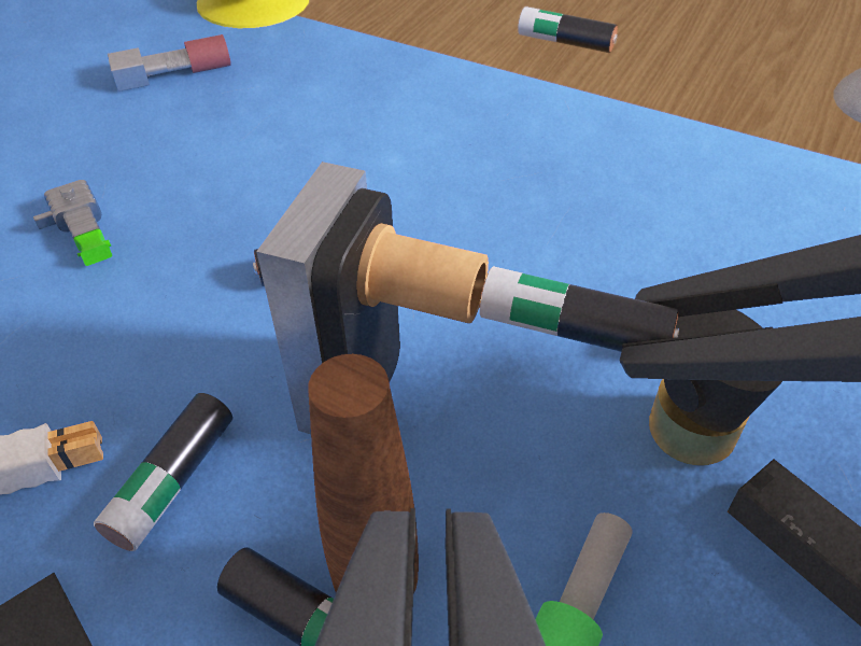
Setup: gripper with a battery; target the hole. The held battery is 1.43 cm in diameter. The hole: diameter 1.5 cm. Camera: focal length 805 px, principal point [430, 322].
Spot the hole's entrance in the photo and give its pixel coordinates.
[478, 289]
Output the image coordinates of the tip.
[486, 291]
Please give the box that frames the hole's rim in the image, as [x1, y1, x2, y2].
[469, 262, 486, 315]
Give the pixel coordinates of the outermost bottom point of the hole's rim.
[471, 315]
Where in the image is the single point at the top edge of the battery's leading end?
[492, 266]
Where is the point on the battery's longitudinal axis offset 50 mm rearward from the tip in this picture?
[672, 336]
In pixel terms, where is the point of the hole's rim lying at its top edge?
[484, 262]
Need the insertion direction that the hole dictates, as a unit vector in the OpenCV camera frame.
[-0.94, -0.24, 0.23]
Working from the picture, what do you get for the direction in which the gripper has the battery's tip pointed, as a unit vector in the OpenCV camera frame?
[-0.94, -0.24, 0.23]
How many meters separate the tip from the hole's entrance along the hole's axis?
0.0023 m
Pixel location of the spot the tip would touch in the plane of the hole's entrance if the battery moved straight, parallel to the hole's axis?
[478, 289]
